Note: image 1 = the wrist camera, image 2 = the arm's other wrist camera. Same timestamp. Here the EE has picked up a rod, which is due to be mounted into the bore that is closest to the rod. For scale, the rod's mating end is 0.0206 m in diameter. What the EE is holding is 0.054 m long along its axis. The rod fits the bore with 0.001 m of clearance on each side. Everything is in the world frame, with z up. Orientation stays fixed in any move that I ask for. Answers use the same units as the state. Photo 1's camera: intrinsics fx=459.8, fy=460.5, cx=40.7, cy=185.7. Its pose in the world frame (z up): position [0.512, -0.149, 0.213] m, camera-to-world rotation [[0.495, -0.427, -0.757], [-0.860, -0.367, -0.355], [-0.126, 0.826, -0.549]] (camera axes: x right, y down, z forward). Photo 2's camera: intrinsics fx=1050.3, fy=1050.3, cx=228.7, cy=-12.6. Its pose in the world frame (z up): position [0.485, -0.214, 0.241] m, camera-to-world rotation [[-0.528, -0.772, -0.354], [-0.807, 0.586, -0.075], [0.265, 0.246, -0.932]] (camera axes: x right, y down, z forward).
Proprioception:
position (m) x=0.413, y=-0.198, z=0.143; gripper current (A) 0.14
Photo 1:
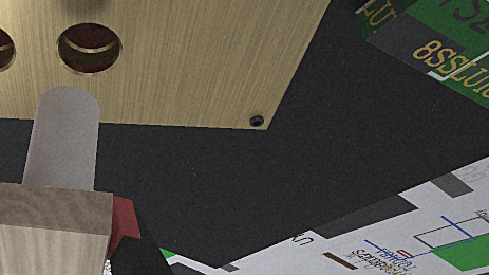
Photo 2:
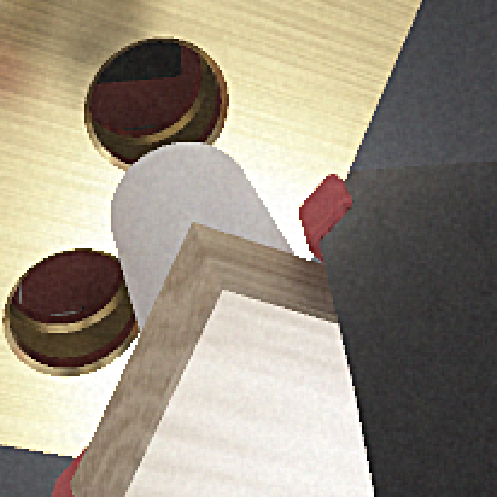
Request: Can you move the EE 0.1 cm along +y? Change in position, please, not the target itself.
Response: x=0.000, y=0.001, z=0.000
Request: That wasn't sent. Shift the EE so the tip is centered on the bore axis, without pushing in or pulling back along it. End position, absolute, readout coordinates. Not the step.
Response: x=0.415, y=-0.202, z=0.143
